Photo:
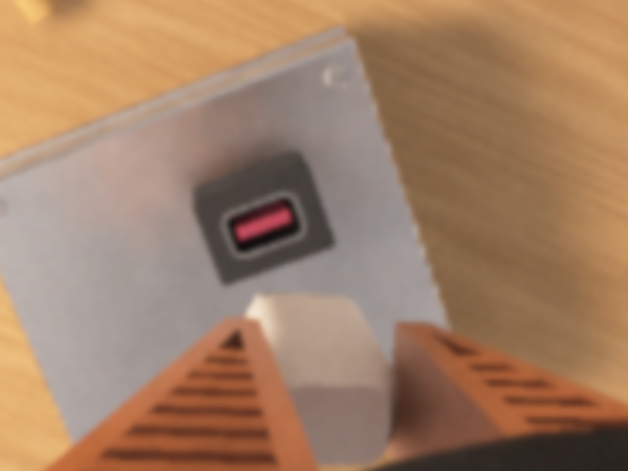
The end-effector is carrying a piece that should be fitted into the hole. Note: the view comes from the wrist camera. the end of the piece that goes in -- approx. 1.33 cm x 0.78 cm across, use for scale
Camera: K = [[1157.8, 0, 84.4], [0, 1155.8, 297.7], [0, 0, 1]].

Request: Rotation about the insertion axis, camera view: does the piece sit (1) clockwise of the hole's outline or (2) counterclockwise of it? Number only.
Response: 1

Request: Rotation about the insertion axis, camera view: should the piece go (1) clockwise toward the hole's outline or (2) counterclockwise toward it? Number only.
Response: 2

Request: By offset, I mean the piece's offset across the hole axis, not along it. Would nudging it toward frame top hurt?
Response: No

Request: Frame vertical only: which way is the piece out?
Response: Toward the bottom

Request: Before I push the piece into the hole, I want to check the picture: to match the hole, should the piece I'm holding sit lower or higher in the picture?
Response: higher

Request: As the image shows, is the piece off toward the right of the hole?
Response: Yes

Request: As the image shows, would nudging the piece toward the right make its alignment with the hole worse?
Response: Yes
